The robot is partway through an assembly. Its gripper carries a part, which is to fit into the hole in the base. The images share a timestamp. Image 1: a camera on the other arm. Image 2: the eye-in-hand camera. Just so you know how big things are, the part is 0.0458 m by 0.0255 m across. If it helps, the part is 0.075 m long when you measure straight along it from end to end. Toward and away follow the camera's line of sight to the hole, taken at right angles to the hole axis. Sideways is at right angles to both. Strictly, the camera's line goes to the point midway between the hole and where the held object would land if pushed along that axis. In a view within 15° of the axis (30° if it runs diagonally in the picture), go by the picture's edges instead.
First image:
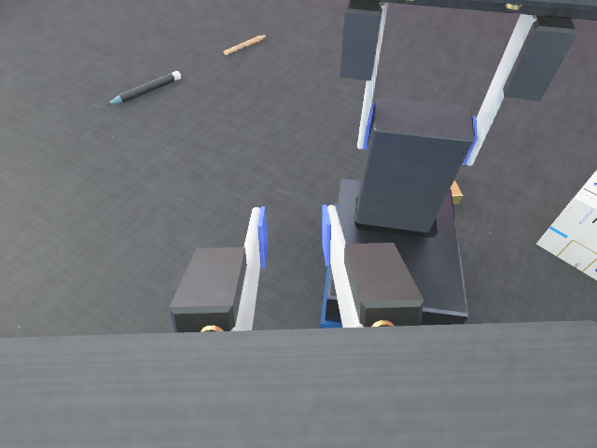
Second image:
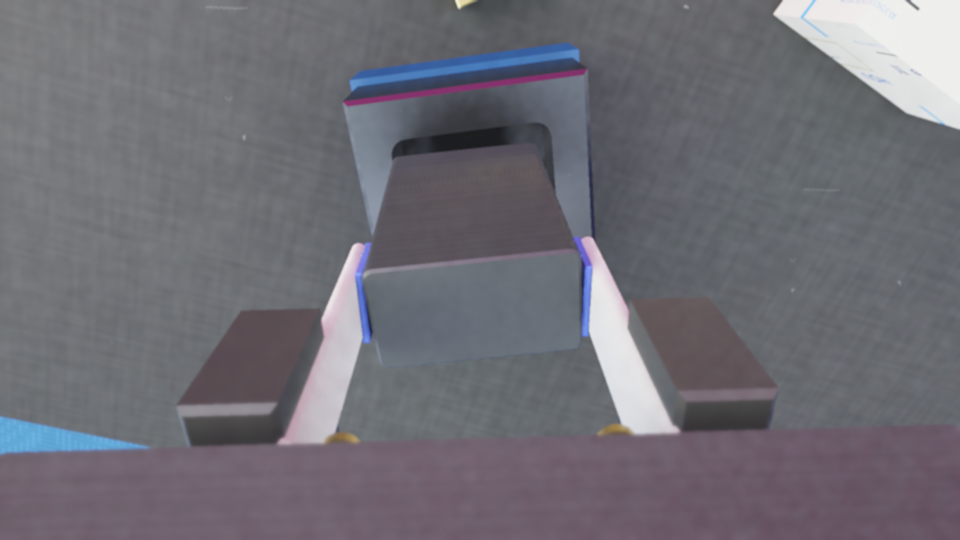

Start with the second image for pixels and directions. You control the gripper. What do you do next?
Swing the part's tail end 3.0° to the near side, pivoting on its tip. Shift the part 2.5 mm right. Then slide it straight in.
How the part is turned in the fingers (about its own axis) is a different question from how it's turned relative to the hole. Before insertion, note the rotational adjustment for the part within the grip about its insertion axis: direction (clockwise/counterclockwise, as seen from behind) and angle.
Clockwise, 4.2°
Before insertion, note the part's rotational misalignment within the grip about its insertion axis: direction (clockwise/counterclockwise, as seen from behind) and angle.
Counterclockwise, 4.2°
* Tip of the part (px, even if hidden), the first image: (392, 212)
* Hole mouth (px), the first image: (395, 214)
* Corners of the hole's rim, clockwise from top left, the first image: (356, 193), (434, 200), (438, 238), (354, 229)
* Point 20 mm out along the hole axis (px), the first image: (401, 193)
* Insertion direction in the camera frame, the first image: [0.02, 0.62, 0.79]
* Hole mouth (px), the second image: (475, 178)
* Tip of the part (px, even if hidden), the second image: (467, 187)
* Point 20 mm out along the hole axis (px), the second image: (476, 198)
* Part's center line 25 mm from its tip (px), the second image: (469, 218)
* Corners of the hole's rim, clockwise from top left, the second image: (388, 141), (550, 120), (557, 213), (405, 232)
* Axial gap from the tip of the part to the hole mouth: 3.7 mm
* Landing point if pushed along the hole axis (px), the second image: (467, 183)
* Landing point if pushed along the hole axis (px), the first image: (391, 216)
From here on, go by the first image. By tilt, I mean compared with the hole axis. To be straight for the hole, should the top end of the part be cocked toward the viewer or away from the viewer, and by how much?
Away from the viewer, 2.9°
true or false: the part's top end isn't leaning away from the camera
true
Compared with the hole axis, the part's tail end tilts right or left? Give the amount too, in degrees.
Right, 1.4°
